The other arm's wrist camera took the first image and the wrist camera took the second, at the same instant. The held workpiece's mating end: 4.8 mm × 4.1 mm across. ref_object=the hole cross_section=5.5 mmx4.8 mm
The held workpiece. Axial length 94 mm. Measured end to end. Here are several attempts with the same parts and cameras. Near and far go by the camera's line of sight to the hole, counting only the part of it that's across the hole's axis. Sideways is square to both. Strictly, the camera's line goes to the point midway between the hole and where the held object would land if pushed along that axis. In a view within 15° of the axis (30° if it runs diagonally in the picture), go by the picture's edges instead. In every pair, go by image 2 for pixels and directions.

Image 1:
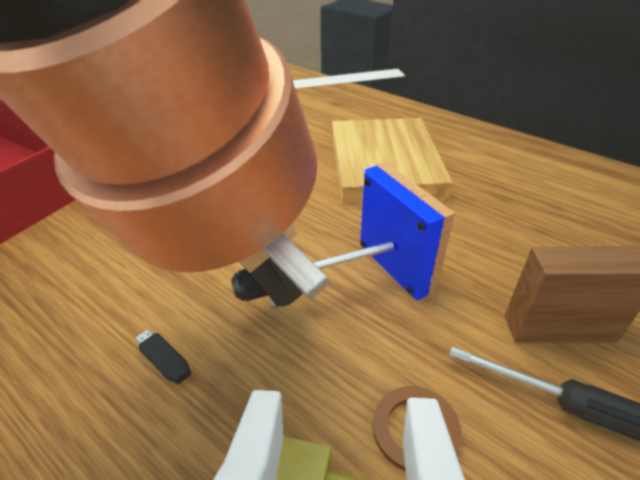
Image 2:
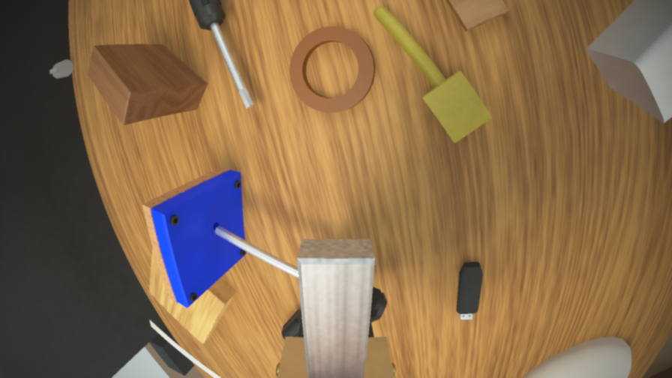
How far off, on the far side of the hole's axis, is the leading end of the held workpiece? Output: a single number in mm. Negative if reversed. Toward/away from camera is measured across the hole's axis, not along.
-3.4
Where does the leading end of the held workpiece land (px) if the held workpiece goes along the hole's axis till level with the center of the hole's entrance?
(211,227)

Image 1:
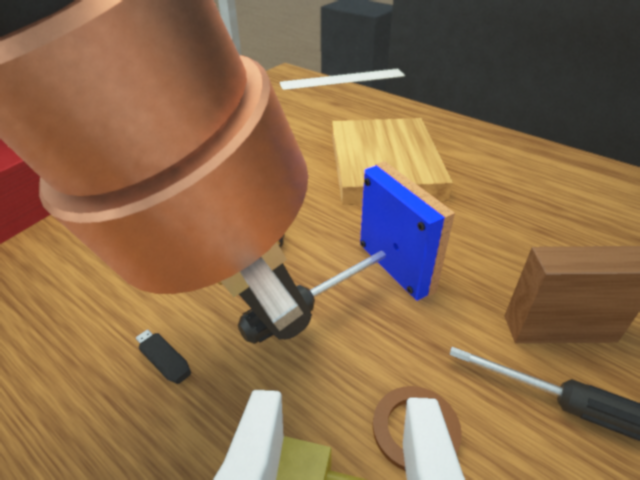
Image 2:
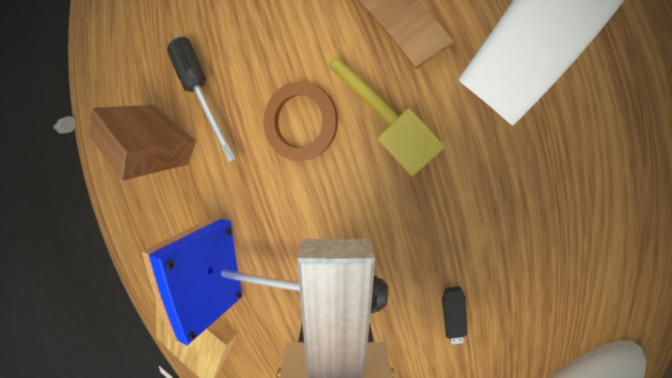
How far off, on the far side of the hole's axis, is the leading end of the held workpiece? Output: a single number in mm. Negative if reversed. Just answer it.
1.1
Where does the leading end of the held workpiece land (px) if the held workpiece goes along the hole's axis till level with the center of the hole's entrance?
(212,269)

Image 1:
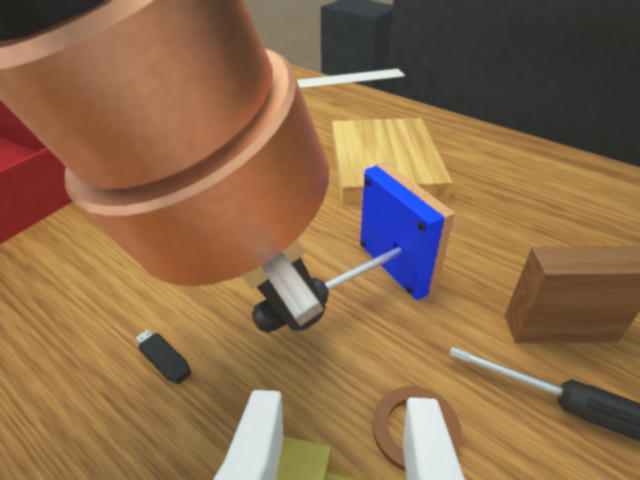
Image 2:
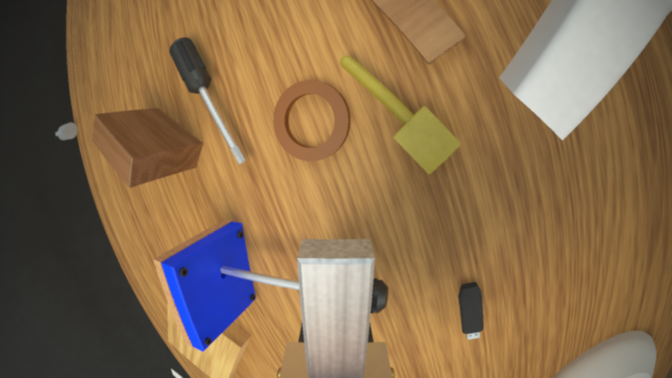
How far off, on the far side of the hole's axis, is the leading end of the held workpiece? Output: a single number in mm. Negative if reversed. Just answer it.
-3.1
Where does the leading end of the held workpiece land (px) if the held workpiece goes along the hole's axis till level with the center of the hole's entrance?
(221,269)
